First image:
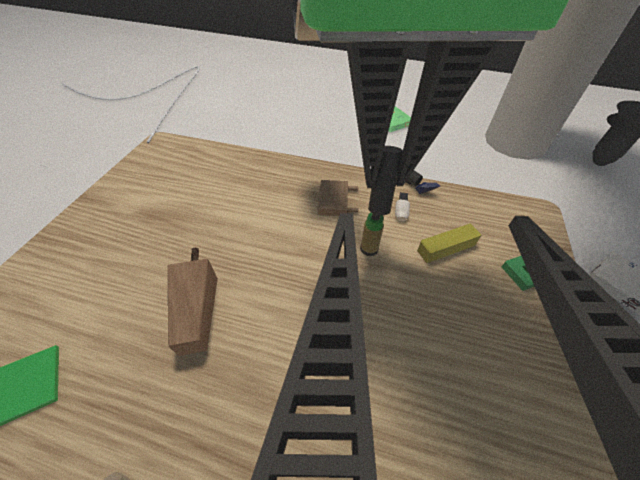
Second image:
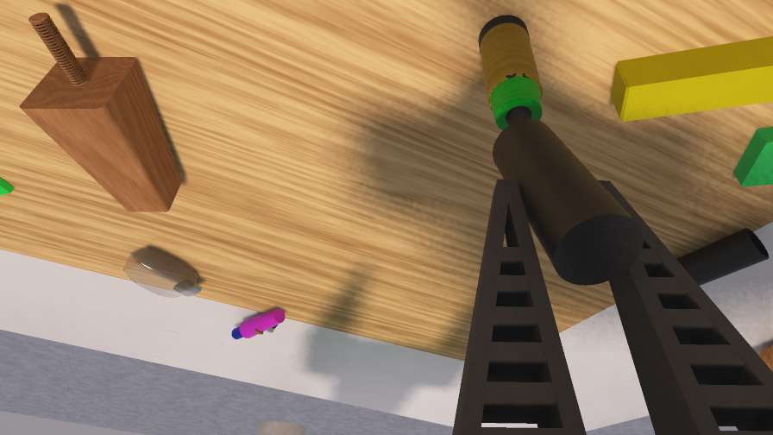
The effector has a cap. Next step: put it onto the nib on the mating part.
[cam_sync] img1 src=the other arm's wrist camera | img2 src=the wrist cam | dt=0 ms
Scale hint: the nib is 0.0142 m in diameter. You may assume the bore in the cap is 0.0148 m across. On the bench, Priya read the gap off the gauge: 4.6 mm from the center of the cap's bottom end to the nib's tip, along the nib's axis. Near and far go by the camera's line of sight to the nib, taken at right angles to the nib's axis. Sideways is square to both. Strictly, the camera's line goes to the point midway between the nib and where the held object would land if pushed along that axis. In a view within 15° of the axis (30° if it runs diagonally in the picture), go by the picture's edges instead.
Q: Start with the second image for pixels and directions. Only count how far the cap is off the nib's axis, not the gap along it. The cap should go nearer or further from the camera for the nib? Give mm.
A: Nearer, 3 mm.

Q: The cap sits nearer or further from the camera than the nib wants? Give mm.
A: Further, 3 mm.

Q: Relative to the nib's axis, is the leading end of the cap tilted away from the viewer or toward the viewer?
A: Away

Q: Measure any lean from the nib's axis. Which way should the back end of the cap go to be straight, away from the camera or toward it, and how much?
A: Away from the camera, 15 degrees.

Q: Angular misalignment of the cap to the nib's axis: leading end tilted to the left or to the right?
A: Left

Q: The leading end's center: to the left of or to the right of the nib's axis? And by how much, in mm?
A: 0 mm

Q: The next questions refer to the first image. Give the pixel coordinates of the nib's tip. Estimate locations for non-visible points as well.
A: [376, 212]

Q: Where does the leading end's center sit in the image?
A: [379, 210]

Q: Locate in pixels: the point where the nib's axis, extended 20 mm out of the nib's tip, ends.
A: [380, 192]

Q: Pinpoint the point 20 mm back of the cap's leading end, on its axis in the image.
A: [383, 185]

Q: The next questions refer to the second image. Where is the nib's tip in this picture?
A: [521, 129]

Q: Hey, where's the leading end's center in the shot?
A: [523, 148]

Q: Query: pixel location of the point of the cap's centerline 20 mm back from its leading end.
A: [549, 184]

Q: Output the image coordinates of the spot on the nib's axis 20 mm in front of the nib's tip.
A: [531, 183]

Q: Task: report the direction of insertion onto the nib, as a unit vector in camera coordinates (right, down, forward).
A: [0.05, -0.78, 0.62]

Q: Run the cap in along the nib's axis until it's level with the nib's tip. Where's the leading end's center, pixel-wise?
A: [520, 136]

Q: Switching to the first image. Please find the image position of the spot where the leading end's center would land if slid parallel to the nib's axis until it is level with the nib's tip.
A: [378, 214]
